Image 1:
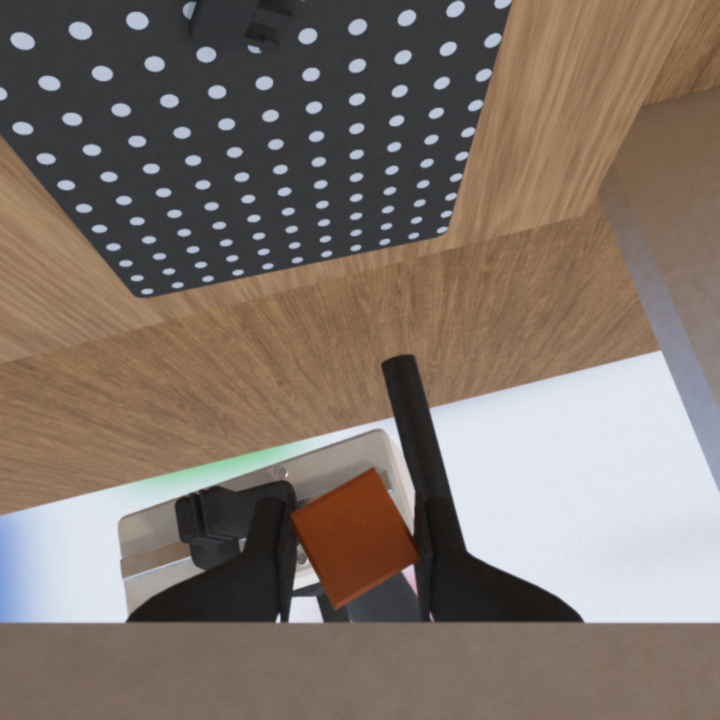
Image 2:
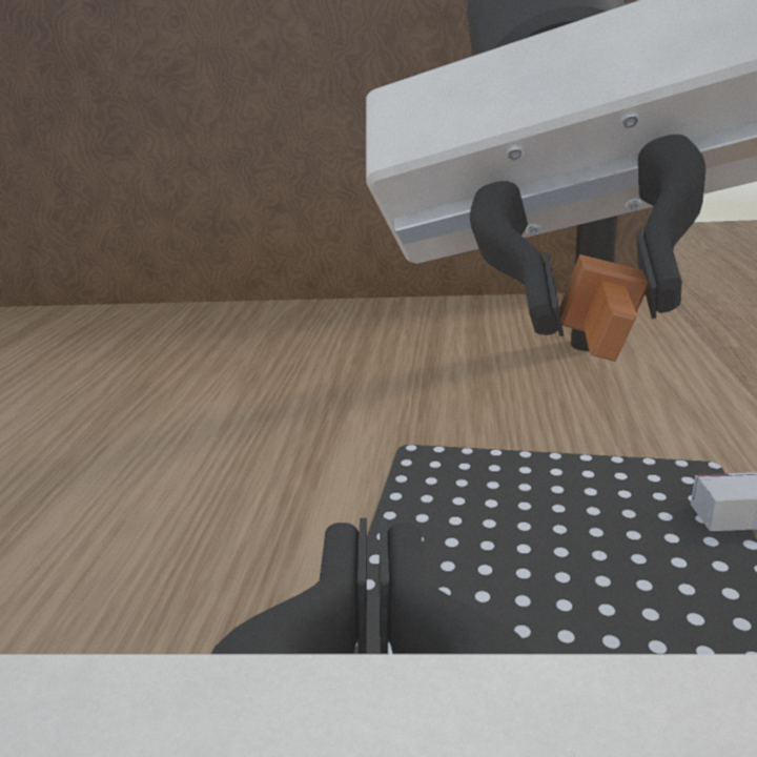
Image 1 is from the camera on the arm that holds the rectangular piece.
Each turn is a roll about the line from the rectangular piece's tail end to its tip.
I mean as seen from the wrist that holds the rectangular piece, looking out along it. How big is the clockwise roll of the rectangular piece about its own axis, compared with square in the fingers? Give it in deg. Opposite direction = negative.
-29
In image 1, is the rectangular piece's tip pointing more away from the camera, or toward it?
Away
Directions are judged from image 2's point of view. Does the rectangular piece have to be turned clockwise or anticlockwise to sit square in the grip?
Anticlockwise
